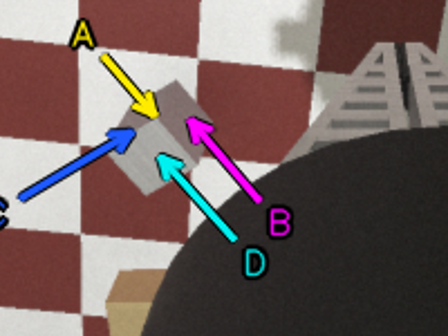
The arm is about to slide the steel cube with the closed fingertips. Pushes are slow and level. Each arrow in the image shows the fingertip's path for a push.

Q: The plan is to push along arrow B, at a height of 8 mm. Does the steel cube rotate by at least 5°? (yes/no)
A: yes
